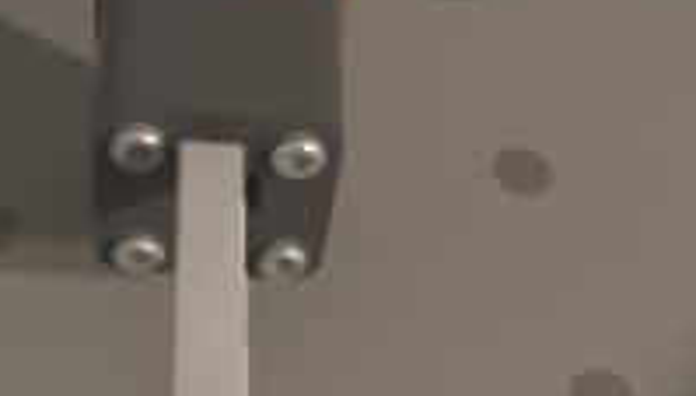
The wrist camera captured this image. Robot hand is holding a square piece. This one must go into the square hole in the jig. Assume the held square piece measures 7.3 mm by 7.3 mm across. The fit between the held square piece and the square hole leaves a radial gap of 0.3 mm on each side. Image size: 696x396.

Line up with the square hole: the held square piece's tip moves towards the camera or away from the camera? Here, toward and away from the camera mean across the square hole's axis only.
away
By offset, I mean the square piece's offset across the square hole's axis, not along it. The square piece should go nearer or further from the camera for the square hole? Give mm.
Further, 8.9 mm.
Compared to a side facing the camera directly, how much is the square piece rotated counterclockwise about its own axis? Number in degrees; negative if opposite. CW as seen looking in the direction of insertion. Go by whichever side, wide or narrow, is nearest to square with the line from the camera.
-3
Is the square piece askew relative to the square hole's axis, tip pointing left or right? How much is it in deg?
left, 1°
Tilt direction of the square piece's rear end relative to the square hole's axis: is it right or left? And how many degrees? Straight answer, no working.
right, 1°
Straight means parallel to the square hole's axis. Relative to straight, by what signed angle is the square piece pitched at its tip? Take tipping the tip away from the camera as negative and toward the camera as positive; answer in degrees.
-19°
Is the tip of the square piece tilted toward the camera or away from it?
away
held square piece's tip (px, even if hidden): [209, 168]
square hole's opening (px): [228, 193]
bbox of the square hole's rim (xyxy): [196, 171, 262, 214]
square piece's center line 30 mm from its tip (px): [208, 323]
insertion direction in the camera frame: [0.00, -0.87, 0.49]
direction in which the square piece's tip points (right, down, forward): [-0.03, -0.67, 0.74]
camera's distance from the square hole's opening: 18.9 cm
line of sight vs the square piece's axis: 31°
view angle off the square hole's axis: 51°
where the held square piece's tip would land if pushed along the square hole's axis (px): [210, 144]
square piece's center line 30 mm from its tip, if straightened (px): [203, 386]
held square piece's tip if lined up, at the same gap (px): [228, 216]
